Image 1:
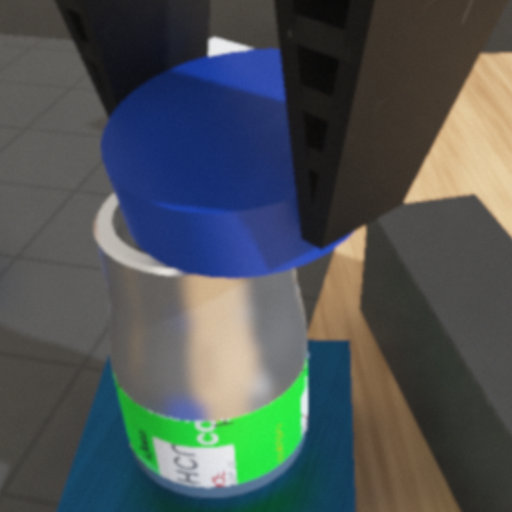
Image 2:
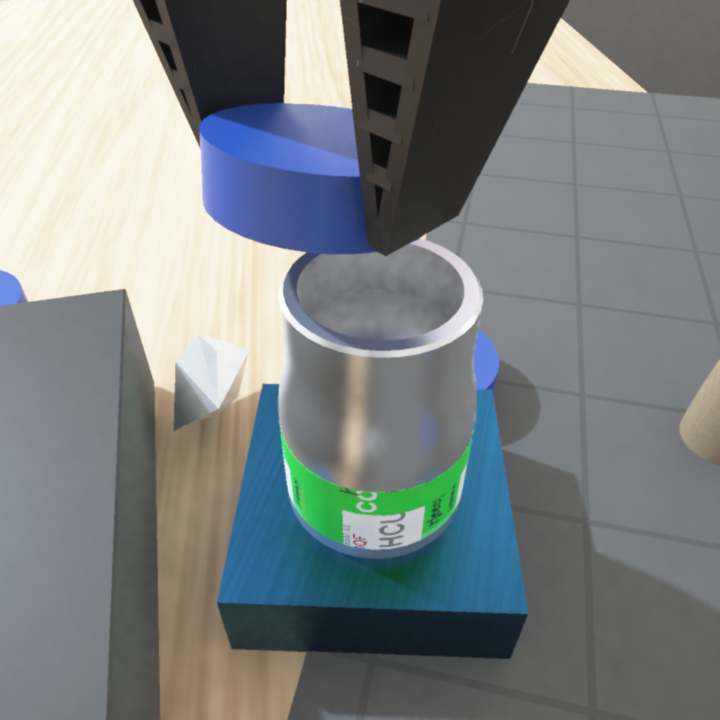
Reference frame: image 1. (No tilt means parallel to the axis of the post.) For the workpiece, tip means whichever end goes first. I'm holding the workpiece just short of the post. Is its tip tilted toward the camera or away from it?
Away from the camera.

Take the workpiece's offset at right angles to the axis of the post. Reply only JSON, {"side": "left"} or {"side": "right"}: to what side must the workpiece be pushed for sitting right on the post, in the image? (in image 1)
{"side": "left"}

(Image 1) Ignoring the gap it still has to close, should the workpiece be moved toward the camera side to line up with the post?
No

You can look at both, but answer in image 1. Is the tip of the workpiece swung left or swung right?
It's swung right.

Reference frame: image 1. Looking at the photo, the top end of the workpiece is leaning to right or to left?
left

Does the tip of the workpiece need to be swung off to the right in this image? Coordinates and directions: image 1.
No.
